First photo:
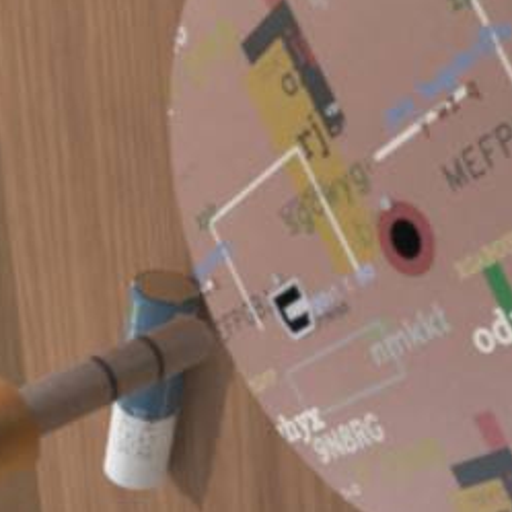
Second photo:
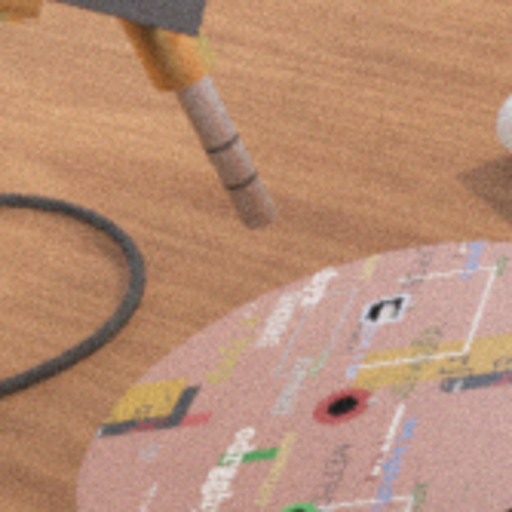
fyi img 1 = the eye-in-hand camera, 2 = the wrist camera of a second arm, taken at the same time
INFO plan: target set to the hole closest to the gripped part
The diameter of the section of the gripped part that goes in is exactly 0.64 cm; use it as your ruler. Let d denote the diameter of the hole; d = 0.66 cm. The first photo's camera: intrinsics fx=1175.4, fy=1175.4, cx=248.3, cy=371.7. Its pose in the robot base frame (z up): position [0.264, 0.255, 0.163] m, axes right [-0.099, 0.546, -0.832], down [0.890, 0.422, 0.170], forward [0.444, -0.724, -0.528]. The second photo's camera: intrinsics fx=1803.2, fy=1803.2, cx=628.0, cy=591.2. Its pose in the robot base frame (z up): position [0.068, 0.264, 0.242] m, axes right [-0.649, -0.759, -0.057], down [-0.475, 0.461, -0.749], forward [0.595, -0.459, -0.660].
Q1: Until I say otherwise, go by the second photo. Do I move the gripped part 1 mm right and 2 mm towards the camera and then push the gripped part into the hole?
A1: No. Tilt the gripped part's rear end 4° right and 3° away from the camera, pivoting on its tip. Then make that move, and slide it straight in.
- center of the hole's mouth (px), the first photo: [405, 239]
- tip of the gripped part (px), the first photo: [200, 334]
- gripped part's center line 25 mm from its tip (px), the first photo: [45, 405]
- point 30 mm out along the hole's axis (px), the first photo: [252, 301]
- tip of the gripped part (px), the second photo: [262, 223]
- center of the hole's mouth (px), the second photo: [342, 406]
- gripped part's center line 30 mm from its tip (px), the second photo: [185, 72]
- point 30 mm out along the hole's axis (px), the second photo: [285, 269]
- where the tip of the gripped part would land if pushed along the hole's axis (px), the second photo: [338, 403]
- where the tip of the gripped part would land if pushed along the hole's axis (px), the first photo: [404, 249]
